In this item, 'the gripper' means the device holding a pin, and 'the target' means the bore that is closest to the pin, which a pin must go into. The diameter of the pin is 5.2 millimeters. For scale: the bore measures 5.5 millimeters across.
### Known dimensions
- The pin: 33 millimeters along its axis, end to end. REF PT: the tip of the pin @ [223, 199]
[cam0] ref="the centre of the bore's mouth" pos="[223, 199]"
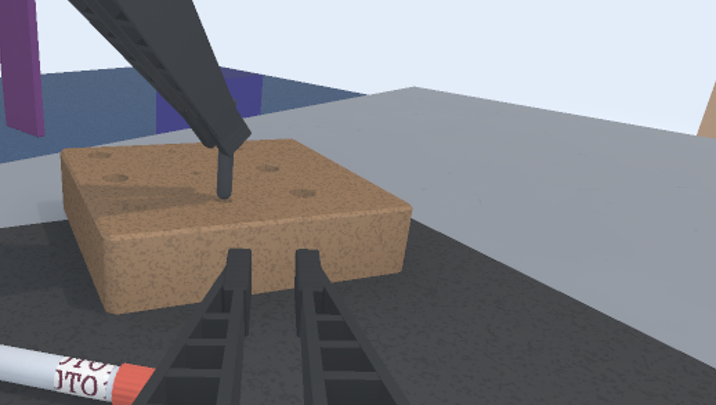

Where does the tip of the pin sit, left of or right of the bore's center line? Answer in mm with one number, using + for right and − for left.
+0.1
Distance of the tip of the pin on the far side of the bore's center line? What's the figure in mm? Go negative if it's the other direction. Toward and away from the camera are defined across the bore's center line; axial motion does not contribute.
+0.1
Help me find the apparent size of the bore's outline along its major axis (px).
16 px
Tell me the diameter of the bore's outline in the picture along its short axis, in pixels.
5 px
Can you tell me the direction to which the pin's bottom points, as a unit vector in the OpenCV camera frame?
[-0.06, 0.91, 0.40]
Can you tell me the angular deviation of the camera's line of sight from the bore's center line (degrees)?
70°
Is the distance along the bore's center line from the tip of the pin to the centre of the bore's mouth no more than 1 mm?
yes
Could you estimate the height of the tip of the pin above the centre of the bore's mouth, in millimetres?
0.2 mm
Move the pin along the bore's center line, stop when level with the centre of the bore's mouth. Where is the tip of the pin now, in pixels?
[223, 199]
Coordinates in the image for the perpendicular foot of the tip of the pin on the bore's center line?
[223, 199]
